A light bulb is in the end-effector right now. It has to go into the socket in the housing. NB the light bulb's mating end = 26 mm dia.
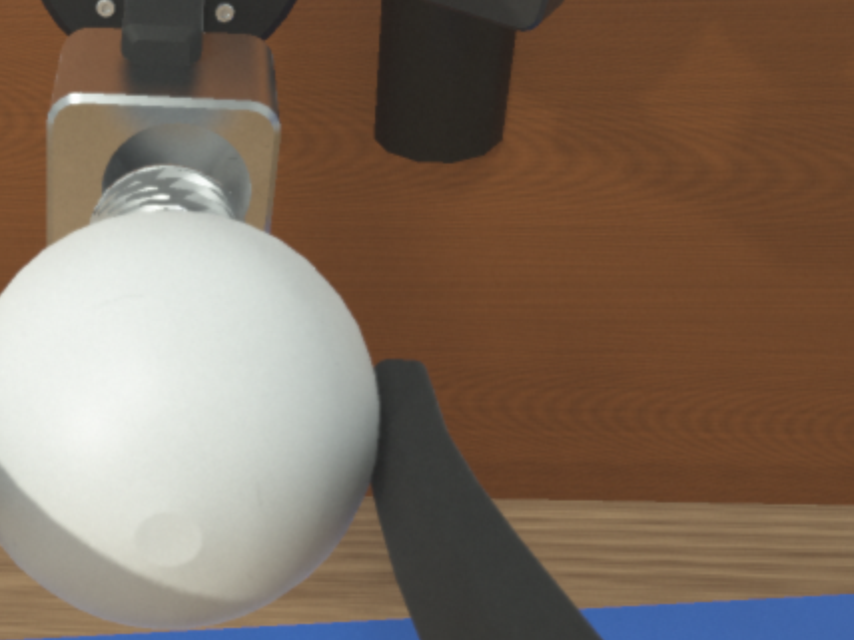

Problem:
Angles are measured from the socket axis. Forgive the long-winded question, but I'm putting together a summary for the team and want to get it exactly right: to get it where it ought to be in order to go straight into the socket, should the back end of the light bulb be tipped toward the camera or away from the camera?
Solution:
Away
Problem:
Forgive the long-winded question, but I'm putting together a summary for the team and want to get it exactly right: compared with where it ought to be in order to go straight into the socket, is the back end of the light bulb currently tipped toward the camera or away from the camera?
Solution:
Toward
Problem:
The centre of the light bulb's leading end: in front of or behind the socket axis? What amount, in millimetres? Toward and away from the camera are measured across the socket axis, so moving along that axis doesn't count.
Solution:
7.3 mm in front
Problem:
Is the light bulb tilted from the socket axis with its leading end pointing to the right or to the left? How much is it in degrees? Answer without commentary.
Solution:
1° left
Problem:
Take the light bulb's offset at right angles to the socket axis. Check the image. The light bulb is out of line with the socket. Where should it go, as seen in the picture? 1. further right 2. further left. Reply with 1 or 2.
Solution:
1
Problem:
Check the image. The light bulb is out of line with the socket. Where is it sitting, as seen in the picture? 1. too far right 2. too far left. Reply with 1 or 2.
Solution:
2
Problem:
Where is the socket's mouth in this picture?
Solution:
(175, 192)
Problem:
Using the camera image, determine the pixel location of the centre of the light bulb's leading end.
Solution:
(166, 237)
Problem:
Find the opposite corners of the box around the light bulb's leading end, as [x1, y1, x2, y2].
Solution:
[93, 167, 240, 303]
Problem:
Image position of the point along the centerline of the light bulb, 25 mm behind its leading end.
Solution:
(167, 306)
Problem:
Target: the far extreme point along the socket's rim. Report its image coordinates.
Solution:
(173, 256)
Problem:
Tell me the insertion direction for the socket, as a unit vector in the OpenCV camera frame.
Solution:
[0.06, -0.62, 0.79]
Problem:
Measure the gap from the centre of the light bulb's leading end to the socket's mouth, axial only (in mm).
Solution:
28.9
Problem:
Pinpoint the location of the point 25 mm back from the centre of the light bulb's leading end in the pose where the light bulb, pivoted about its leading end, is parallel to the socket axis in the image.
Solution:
(162, 324)
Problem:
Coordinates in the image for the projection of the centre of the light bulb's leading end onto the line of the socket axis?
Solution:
(173, 277)
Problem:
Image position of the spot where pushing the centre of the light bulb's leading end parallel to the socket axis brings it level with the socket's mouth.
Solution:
(170, 154)
